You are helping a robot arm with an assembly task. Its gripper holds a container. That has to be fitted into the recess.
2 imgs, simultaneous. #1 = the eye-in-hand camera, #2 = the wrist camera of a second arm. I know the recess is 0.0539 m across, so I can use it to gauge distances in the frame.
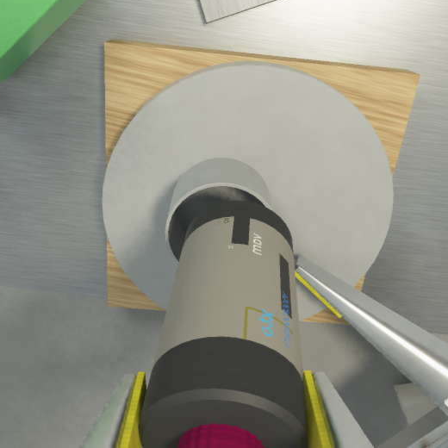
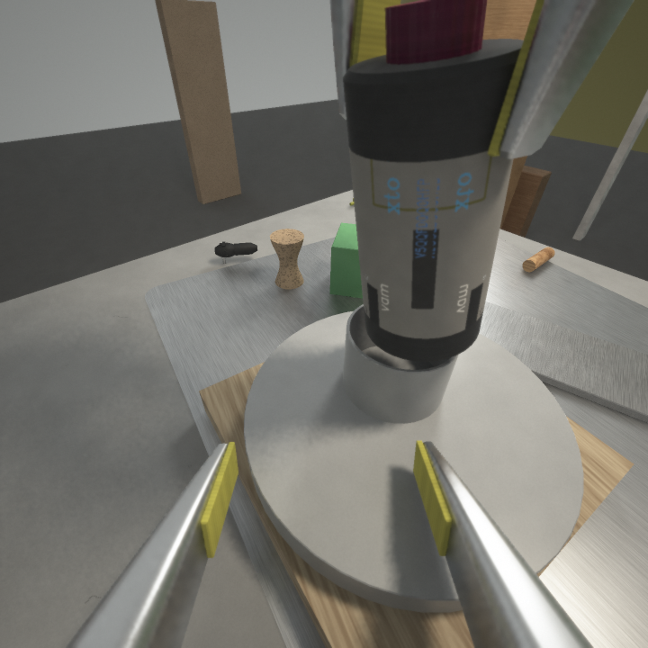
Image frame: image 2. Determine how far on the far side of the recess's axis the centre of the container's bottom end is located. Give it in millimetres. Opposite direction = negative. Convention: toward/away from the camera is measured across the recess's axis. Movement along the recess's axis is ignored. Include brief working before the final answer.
Image 2: leading end at [420, 323], recess at [403, 330]
Image 1: leading end at [238, 243], recess at [221, 235]
Let g be the gap along the axis, d the offset away from image 2's camera, and s the offset to the right in image 2
s ≈ 7.3 mm
In image 2 it looks 4.6 mm out along the axis: 0.77 g + 0.64 d - 0.02 s = 4.6
In image 1 it looks 4.0 mm out along the axis: 0.47 g - 0.76 d - 0.46 s = 4.0
Solving: g = 9.4 mm, d = -3.9 mm
Final answer: -3.9

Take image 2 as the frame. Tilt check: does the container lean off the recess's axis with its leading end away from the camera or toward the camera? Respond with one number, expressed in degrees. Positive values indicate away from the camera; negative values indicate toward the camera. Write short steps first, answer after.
Leading end at [420, 323]
50 mm back along its center line: [424, 226]
If it were straight, that would be at [445, 223]
The difference has a component of 3.9 px toward the camera
At about 1.08 px/mm, that's 3.9 / 1.08 = 3.6 mm
Its rear end leans asin(3.6 / 50) = 4° that way, so its leading end points away from the camera
Final answer: 4

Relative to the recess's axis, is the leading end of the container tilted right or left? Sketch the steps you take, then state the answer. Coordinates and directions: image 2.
Leading end at [420, 323]
50 mm back along its center line: [424, 226]
If it were straight, that would be at [445, 223]
The difference has a component of 19.4 px left
At about 2.7 px/mm, that's 19.4 / 2.7 = 7.2 mm
Its rear end leans asin(7.2 / 50) = 8° that way, so its leading end points right
Final answer: right

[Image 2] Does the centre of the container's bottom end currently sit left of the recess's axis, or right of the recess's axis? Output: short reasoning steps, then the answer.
Leading end at [420, 323], recess at [403, 330]
Gap along the axis ≈ 9.4 mm
Pushed straight in, it lands at [416, 338]
Its miss has a component of 15.1 px right
Scale that way ≈ 2.07 px/mm
Offset = 15.1 / 2.07 = 7.3 mm
Final answer: right
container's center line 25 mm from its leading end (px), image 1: [235, 277]
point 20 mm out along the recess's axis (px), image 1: [221, 255]
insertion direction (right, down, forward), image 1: [0.00, -0.44, 0.90]
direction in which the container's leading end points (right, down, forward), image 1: [0.08, -0.55, 0.83]
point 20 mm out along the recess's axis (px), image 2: [409, 297]
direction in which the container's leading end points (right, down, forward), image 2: [0.14, 0.74, 0.65]
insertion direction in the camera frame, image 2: [-0.02, 0.77, 0.64]
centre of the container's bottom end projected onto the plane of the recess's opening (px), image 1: [238, 234]

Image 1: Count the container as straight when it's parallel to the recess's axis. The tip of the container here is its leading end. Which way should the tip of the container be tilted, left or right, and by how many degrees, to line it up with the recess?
Left, 5 degrees
